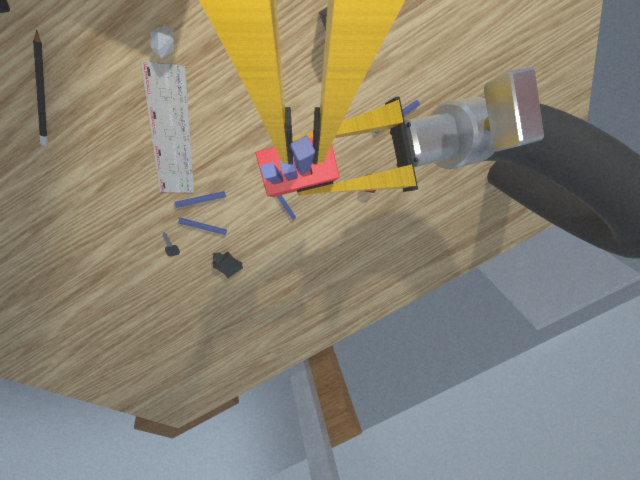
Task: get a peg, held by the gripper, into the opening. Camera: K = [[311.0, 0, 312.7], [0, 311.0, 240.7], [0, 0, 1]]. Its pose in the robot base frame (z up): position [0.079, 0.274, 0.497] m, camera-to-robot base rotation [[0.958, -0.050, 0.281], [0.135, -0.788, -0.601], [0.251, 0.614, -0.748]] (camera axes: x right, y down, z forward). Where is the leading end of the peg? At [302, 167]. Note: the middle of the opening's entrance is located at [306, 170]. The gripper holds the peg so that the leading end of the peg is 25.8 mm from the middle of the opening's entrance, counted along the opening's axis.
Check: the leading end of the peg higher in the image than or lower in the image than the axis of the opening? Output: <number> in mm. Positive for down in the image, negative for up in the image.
+1

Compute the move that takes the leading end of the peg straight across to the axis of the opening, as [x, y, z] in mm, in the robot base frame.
[2.4, 1.0, 0.1]

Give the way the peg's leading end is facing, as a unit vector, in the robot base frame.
[0.25, -0.50, -0.83]

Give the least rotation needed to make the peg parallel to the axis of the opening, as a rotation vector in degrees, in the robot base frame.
[0, 0, 0]

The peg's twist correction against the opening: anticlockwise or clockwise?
The twist correction is clockwise.

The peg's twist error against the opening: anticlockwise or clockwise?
The twist error is anticlockwise.

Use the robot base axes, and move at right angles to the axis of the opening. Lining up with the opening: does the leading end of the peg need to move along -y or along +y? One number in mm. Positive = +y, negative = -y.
+1

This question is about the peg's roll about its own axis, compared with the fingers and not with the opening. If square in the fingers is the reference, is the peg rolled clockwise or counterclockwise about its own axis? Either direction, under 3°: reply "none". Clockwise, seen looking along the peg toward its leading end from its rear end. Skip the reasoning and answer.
Counterclockwise

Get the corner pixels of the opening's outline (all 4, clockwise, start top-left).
[299, 165], [310, 163], [312, 174], [302, 176]

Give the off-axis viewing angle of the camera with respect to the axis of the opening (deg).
5.3°

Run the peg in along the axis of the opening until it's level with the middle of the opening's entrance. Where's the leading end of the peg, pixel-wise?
[302, 171]
